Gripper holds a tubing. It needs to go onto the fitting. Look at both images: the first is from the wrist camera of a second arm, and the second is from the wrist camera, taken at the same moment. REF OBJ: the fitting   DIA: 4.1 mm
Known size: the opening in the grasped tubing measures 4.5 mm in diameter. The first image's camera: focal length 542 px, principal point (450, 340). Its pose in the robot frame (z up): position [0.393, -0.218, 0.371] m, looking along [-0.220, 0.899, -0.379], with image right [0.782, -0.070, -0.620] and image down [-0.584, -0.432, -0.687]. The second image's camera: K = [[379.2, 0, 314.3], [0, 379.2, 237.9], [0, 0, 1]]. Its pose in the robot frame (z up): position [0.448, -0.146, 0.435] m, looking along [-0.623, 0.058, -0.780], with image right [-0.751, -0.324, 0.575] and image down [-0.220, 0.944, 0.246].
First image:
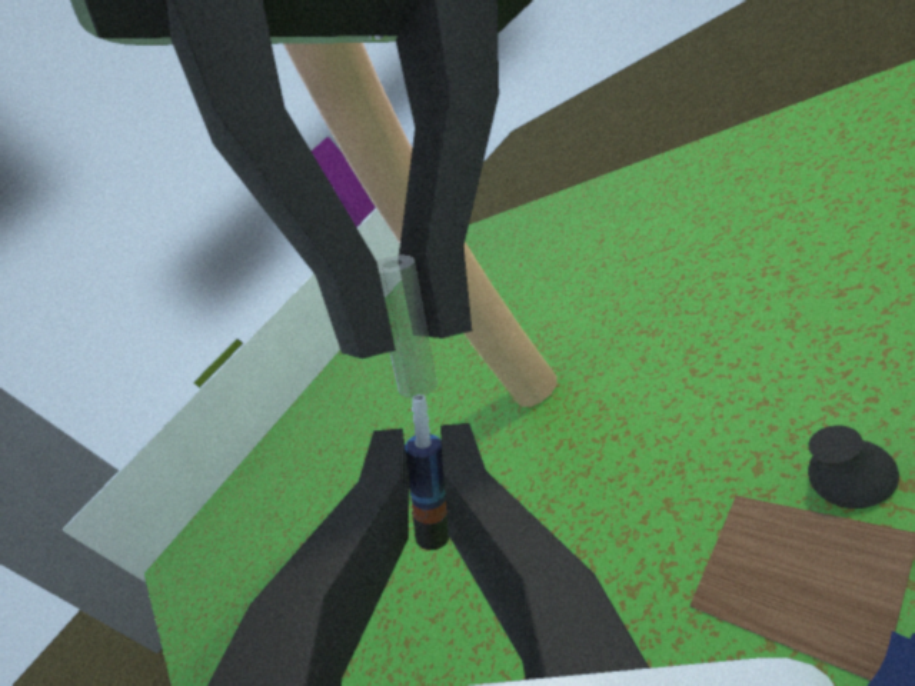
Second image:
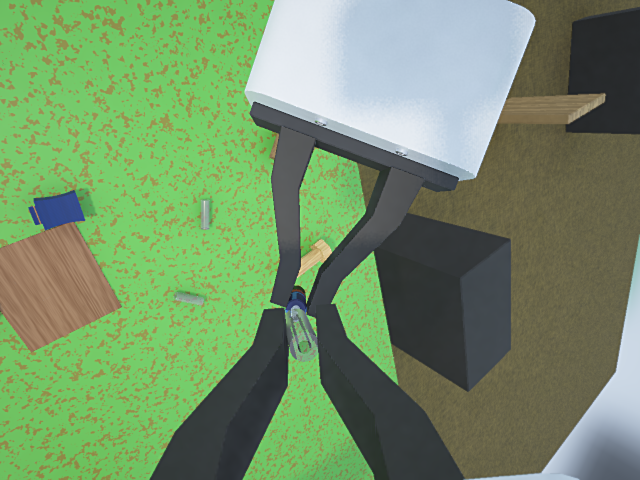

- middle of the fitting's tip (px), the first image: (418, 398)
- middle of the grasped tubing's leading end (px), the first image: (418, 387)
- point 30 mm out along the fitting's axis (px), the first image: (407, 285)
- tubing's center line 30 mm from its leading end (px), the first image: (394, 274)
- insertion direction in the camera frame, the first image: [0.06, 0.89, 0.45]
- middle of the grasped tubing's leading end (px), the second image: (295, 319)
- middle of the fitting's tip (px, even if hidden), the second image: (295, 318)
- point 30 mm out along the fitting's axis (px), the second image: (295, 341)
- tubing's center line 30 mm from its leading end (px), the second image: (303, 344)
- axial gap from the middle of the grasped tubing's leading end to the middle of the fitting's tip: 3.3 mm
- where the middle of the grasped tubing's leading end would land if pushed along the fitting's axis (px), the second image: (295, 317)
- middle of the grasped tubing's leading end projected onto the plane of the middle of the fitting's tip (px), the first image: (419, 398)
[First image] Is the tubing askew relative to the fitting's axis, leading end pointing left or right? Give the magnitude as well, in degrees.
right, 5.3°
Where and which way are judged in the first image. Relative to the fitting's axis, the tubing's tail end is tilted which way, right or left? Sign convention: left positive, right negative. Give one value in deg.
5.3
